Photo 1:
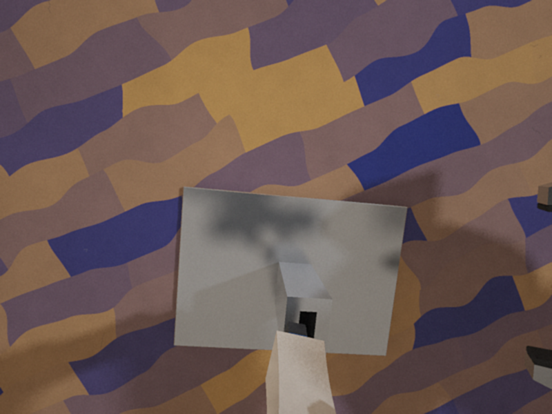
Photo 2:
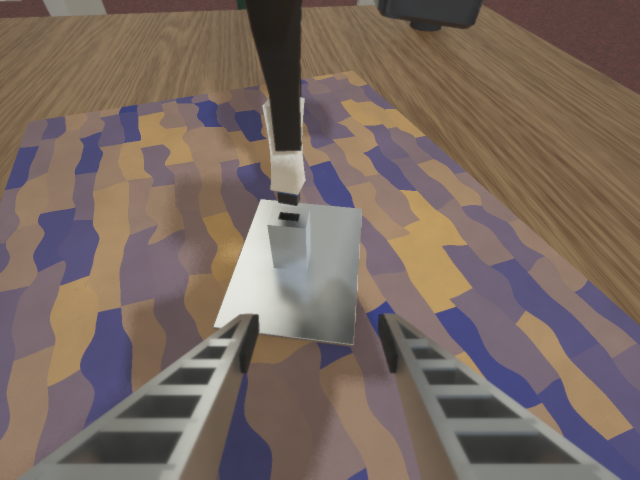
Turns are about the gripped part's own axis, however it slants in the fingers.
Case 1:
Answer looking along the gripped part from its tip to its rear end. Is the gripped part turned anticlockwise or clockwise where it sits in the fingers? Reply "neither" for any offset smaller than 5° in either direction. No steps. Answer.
Anticlockwise

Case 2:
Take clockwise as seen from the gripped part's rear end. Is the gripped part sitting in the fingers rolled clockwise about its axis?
Yes

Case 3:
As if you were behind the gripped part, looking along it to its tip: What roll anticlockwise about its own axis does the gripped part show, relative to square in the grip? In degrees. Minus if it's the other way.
-16

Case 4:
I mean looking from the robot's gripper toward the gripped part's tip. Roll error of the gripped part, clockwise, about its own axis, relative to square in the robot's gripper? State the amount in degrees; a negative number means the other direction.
16
